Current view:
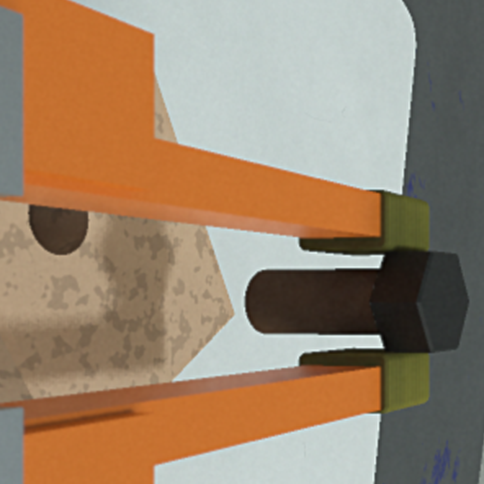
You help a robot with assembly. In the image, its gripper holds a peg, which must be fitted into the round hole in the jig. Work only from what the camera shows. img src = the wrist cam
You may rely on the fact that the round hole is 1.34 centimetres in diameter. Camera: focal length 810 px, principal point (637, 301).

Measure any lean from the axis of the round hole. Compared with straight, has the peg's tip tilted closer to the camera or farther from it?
Farther from the camera.

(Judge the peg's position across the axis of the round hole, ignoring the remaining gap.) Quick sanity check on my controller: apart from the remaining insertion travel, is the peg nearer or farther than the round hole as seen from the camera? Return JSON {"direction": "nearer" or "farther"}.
{"direction": "farther"}

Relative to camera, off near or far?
Far

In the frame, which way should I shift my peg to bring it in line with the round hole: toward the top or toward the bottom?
top

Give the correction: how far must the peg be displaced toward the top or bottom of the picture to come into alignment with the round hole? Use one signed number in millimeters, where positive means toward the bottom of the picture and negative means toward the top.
-15.6 mm
